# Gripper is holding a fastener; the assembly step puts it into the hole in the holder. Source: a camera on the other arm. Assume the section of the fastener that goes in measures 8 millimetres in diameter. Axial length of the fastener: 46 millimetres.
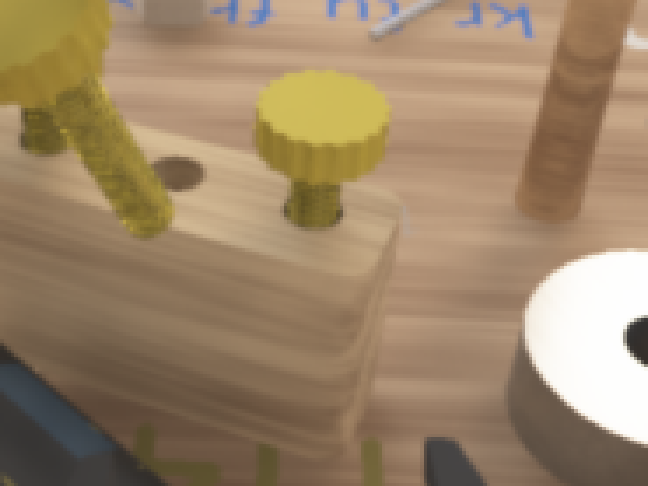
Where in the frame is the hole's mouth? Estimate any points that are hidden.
(176, 173)
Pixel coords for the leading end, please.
(150, 217)
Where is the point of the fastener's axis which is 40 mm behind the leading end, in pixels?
(36, 38)
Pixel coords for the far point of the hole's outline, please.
(175, 156)
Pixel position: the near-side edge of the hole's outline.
(176, 191)
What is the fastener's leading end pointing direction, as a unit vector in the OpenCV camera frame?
[0.31, 0.40, 0.86]
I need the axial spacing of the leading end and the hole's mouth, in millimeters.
3 mm
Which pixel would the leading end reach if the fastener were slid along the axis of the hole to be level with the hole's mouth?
(150, 233)
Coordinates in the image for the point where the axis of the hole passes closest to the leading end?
(176, 157)
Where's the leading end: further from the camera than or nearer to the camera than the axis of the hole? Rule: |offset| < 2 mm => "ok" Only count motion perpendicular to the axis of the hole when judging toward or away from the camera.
nearer
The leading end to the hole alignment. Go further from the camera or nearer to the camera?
further
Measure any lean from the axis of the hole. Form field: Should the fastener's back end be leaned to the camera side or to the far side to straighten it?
The back end should be leaned 18° to the far side.
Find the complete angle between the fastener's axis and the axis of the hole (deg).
26°
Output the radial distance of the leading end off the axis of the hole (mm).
15 mm
